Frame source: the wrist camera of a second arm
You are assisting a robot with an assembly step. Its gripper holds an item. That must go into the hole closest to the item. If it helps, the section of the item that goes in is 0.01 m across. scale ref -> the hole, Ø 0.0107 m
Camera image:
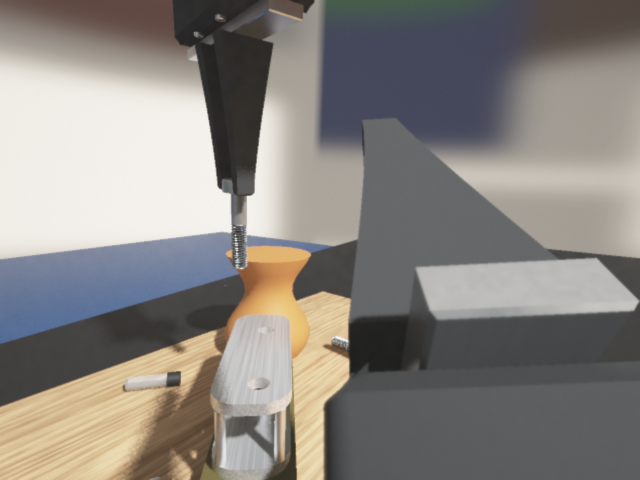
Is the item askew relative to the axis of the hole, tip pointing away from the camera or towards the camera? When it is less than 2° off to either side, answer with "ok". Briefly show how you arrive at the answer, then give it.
If it were straight, the item would be seen about 77° from end-on
It's seen about 70° from end-on
Its back end leans 77 - 70 = 7° towards the camera, so its tip points away from the camera
So: away
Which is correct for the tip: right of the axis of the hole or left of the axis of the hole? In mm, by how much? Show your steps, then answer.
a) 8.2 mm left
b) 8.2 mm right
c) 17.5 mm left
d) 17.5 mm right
Tip at (239, 266), hole at (266, 329)
Gap along the axis ≈ 43.5 mm
Pushed straight in, it lands at (239, 330)
Its miss has a component of 26.7 px left
Scale that way ≈ 1.53 px/mm
Offset = 26.7 / 1.53 = 17.5 mm
So: c
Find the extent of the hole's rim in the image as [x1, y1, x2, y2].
[258, 326, 274, 333]
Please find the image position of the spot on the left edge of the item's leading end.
(231, 266)
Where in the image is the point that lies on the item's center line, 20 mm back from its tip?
(239, 236)
